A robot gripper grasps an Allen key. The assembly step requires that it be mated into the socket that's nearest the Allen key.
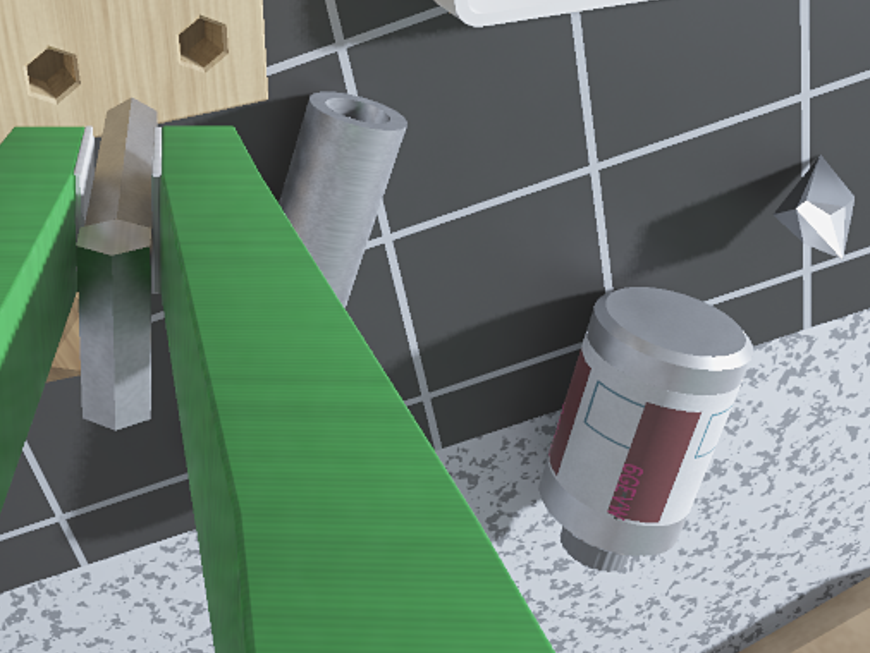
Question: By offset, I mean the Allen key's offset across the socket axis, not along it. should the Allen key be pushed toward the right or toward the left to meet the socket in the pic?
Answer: toward the left

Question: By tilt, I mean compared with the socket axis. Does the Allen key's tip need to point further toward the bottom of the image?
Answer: No

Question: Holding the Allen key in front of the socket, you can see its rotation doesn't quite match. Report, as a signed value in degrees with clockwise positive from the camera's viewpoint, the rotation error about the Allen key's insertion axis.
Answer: +7 degrees

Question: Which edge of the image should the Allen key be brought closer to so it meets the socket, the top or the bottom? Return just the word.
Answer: top

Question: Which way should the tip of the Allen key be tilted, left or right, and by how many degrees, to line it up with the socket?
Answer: Left, 18 degrees

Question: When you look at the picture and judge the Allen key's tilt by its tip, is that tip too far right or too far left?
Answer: The tip is too far right.
